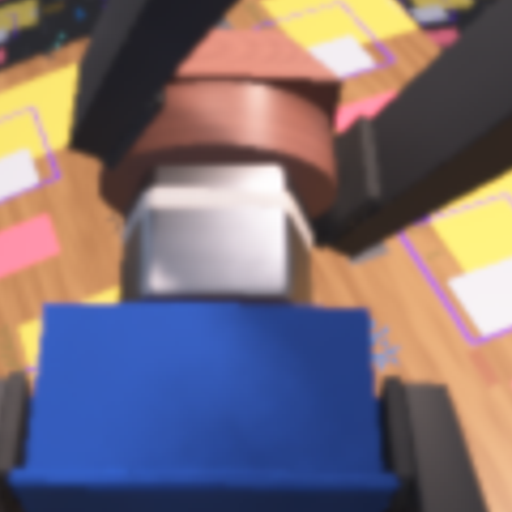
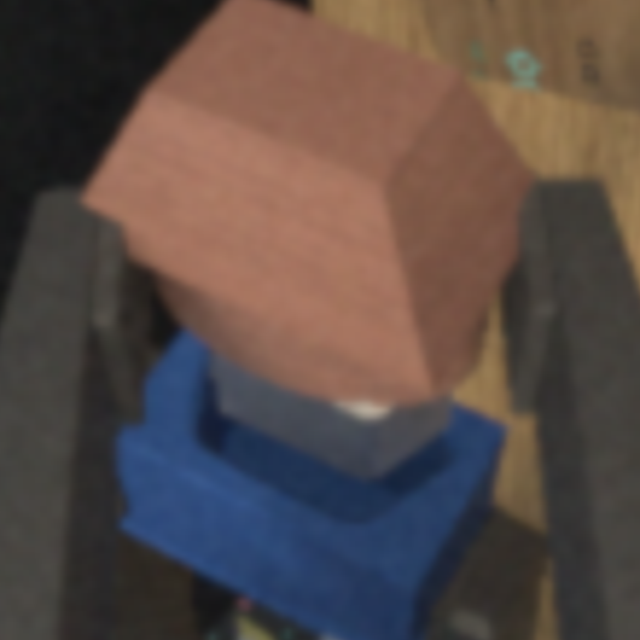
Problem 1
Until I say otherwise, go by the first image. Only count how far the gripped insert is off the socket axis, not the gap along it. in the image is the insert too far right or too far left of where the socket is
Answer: too far right

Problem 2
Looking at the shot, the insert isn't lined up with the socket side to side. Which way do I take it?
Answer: Left
